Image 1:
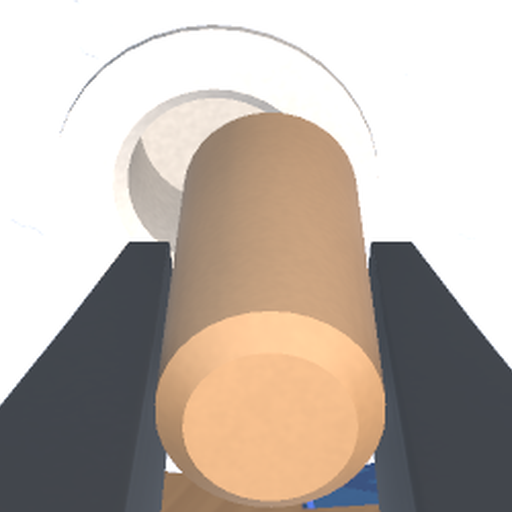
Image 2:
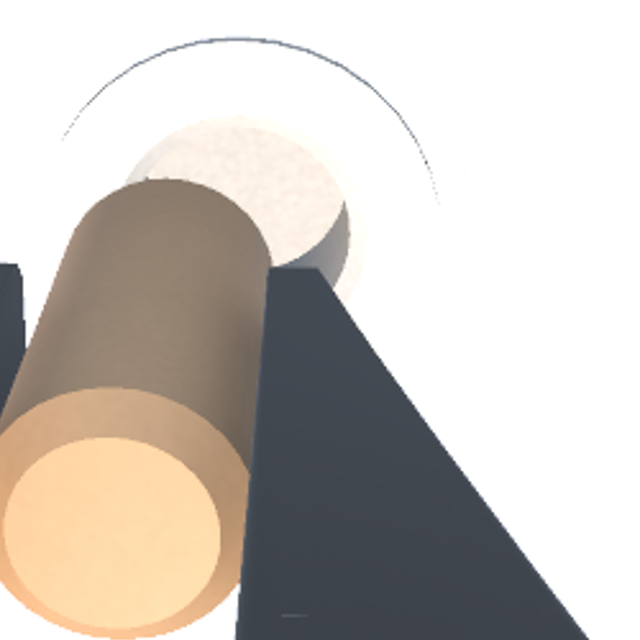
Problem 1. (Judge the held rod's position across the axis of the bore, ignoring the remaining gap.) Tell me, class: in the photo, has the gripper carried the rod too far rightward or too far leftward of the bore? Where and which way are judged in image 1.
It has carried it too far rightward.

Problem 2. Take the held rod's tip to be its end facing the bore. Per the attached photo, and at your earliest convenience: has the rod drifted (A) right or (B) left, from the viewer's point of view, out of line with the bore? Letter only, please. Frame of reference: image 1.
A

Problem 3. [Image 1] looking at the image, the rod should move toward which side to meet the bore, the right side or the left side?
the left side

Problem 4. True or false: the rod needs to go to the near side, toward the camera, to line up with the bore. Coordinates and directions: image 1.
False

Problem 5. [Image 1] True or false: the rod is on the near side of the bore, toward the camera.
True

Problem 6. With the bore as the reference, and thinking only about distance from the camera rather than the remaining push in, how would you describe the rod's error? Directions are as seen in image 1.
Closer to the camera than the target
